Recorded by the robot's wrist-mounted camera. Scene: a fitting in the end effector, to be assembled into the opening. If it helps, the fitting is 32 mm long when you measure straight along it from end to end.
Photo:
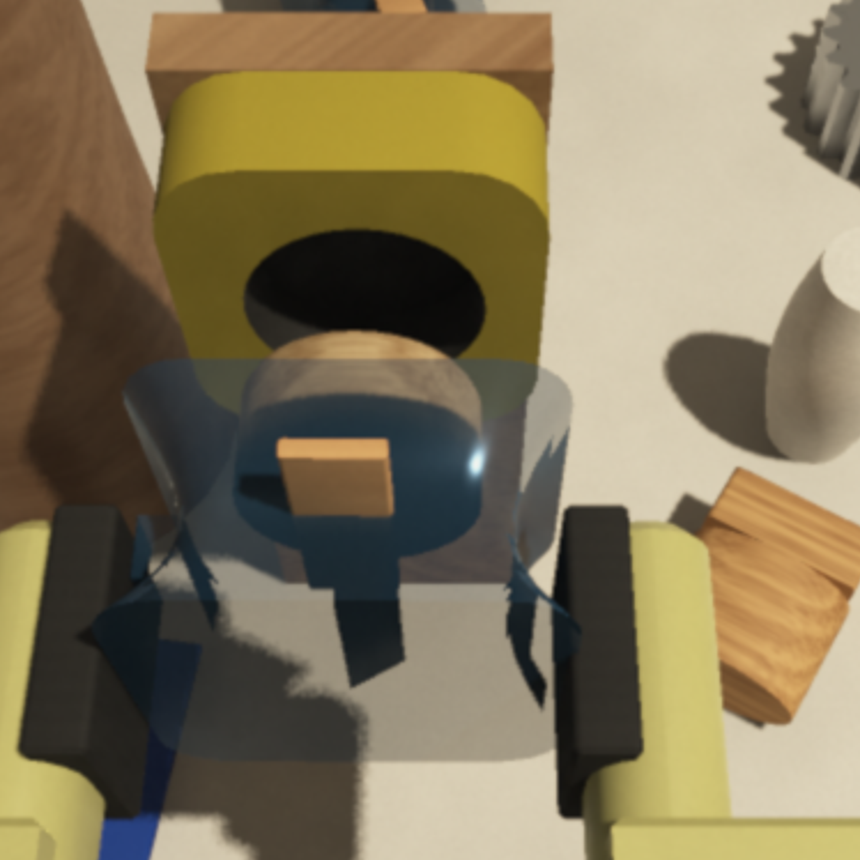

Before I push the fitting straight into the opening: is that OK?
Yes. It's lined up and straight, so guide it straight in.
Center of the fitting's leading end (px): (362, 400)
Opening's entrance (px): (365, 310)
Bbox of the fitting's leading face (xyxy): [248, 332, 474, 459]
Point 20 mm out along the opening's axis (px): (358, 475)
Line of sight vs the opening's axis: 53°
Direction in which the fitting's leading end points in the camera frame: [0.00, -0.90, 0.43]
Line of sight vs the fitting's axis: 56°
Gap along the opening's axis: 11.1 mm
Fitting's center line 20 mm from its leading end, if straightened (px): (355, 577)
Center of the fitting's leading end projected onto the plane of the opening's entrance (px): (365, 311)
